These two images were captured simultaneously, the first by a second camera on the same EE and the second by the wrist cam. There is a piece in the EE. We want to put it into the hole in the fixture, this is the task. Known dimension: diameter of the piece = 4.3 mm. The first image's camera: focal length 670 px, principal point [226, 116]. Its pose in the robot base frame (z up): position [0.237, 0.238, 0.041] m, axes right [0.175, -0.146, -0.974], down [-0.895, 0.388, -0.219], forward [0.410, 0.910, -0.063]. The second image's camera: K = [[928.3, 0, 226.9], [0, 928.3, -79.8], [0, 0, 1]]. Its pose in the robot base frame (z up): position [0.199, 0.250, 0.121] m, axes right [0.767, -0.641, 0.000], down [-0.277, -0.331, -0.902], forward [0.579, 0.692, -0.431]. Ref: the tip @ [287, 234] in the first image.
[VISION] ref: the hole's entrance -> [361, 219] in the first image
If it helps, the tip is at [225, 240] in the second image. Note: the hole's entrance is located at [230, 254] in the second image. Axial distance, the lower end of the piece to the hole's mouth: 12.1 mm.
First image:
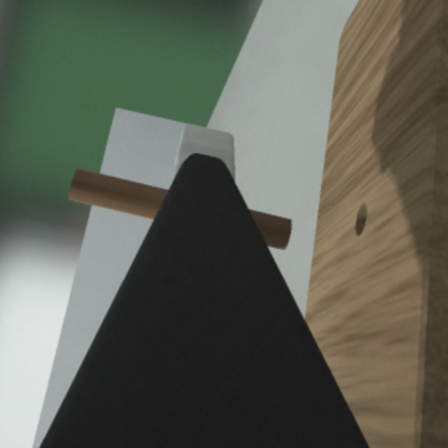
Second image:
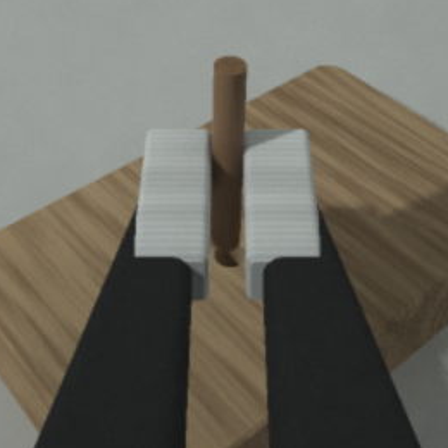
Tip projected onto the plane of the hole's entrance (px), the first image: [372, 252]

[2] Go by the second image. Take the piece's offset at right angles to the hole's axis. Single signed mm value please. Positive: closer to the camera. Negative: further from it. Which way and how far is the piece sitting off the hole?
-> 9.2
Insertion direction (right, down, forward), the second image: [0.00, 0.90, 0.43]
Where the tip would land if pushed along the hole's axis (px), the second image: [225, 302]

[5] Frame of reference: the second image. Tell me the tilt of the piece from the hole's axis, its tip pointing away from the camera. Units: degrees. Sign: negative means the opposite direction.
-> 0.0

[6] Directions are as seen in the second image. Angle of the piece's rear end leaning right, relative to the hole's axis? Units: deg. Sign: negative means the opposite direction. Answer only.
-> +1.4

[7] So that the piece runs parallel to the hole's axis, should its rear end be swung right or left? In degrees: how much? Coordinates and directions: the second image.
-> 1.4 deg left
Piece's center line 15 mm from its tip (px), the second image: [227, 156]
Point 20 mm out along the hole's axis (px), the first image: [231, 191]
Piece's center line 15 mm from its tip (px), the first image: [180, 209]
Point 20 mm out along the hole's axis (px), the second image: [230, 152]
